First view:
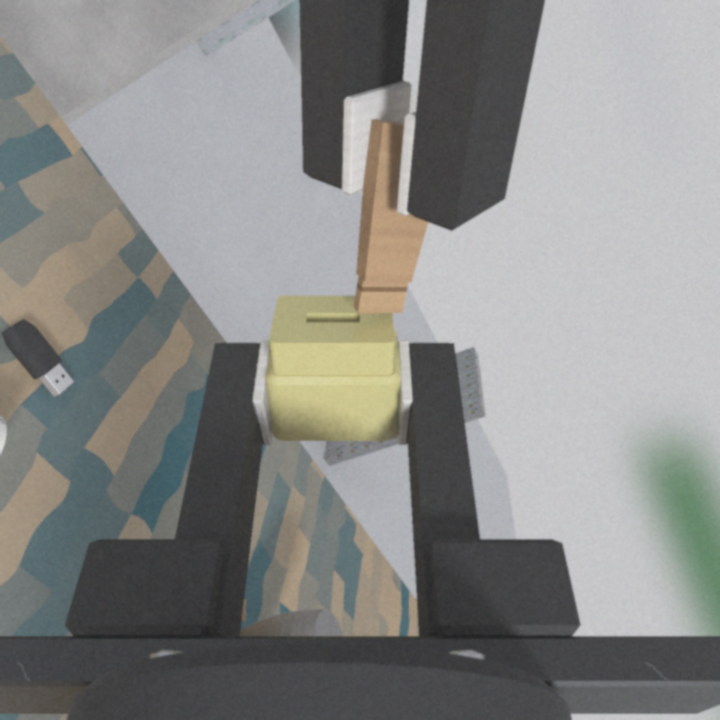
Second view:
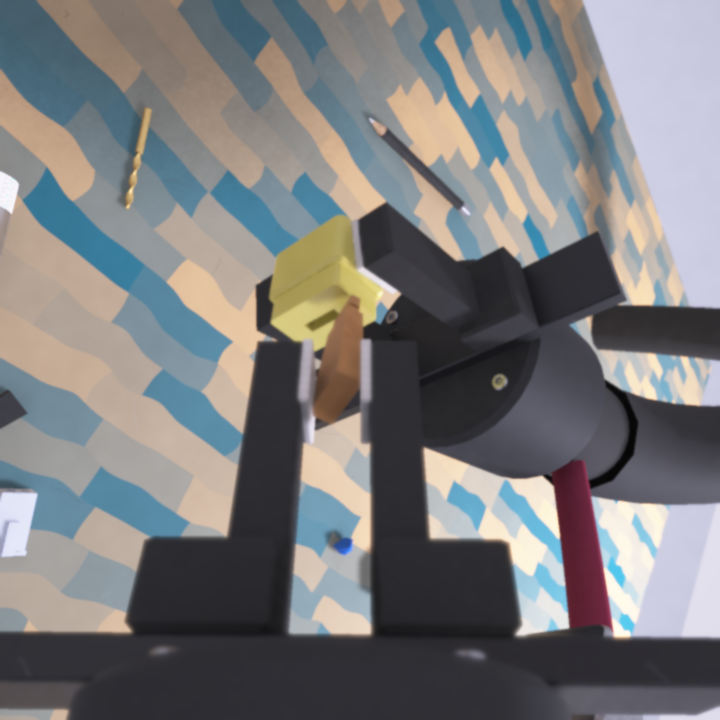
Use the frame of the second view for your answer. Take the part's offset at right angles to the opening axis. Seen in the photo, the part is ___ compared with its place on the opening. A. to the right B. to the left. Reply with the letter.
A
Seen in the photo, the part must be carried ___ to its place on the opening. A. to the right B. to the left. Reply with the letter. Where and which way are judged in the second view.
B
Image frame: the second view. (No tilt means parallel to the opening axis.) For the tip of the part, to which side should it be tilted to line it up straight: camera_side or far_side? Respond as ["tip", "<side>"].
["tip", "camera_side"]
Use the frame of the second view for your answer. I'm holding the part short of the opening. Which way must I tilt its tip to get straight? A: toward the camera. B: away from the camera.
A
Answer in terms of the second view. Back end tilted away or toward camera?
toward
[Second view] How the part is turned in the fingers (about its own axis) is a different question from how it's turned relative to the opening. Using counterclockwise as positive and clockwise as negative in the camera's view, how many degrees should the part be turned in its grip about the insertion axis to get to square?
+29°
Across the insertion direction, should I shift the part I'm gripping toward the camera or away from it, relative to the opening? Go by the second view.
I should shift it away from the camera.
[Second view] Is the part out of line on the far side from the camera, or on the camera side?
On the camera side, 6.1 mm.
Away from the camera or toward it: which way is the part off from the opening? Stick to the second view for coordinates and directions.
toward
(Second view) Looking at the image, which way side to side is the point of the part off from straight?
Right
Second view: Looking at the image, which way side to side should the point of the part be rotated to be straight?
Left
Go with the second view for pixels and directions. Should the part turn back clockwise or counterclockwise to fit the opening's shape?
clockwise
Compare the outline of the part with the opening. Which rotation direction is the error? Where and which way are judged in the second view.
Counterclockwise
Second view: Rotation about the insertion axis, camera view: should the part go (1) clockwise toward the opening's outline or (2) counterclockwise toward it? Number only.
1
